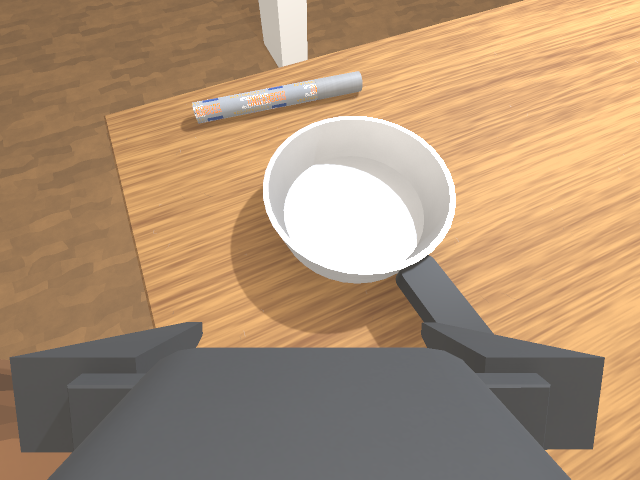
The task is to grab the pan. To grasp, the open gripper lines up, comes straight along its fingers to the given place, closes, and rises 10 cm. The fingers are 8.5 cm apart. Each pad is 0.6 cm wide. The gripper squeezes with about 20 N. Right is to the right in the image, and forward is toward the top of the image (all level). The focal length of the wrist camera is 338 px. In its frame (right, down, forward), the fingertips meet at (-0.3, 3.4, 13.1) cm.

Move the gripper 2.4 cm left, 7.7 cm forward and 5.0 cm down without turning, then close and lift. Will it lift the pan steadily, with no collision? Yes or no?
No

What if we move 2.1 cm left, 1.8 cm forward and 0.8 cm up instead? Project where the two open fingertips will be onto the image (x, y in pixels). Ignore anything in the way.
(150, 277) and (369, 278)

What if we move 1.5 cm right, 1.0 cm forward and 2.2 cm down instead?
(252, 318) and (437, 318)

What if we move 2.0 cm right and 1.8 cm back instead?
(248, 379) and (480, 379)

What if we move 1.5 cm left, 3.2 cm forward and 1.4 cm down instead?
(189, 266) and (372, 266)

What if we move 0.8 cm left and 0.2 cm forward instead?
(183, 323) and (401, 324)

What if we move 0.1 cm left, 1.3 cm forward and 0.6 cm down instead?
(210, 300) and (411, 301)
